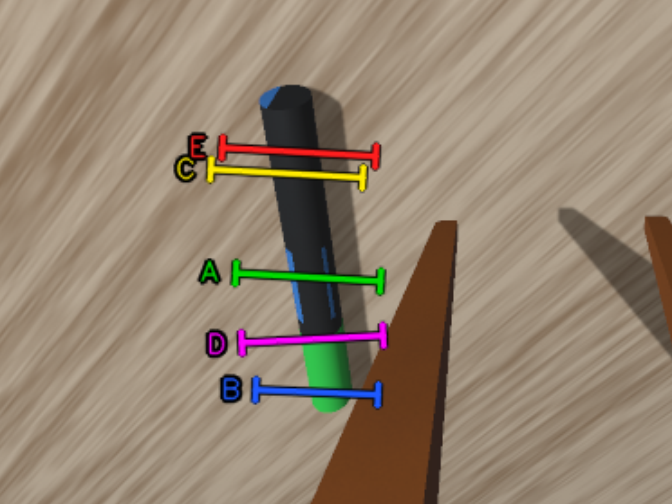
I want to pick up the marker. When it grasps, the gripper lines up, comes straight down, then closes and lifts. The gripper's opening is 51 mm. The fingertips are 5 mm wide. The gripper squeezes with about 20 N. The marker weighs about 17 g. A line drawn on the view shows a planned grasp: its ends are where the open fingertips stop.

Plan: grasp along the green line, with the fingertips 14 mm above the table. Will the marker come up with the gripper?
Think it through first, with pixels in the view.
Open fingertips: (235, 273) and (380, 281)
Way in: clear.
The fingers overlap it by 2 mm from their tips.
They meet a corner or a slope.
That's too steep for friction to hold.
Answer: No
